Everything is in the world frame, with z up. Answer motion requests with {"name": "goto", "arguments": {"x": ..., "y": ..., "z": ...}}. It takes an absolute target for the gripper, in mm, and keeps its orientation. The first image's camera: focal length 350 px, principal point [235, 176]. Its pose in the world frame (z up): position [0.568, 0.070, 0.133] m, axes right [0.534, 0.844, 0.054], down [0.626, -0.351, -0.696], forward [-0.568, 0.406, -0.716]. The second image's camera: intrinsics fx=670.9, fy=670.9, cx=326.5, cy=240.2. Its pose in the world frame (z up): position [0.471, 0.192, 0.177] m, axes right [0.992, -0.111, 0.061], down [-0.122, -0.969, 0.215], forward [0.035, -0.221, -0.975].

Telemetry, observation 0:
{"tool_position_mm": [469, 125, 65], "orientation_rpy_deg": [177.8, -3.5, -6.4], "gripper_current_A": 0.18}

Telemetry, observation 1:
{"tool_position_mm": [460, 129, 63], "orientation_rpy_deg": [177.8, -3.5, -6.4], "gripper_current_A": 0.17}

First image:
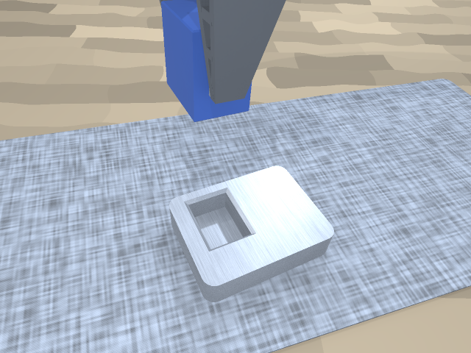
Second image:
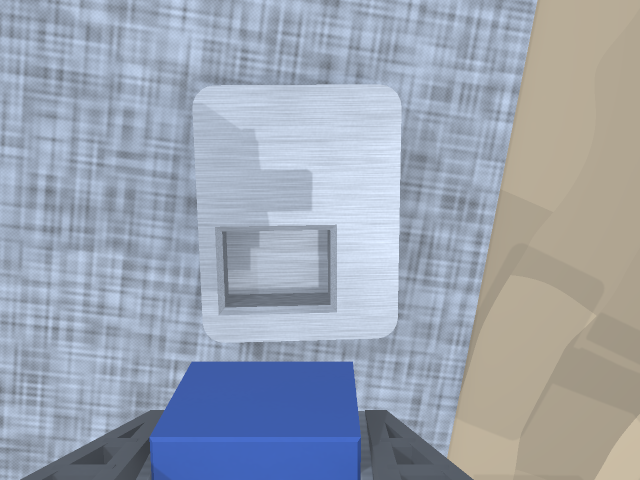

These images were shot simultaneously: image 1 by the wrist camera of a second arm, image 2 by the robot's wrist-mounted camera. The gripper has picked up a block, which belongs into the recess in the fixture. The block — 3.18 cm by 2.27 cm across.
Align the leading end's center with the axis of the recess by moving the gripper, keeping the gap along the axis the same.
{"name": "goto", "arguments": {"x": 461, "y": 137, "z": 63}}

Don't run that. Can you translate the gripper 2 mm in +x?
{"name": "goto", "arguments": {"x": 462, "y": 129, "z": 63}}
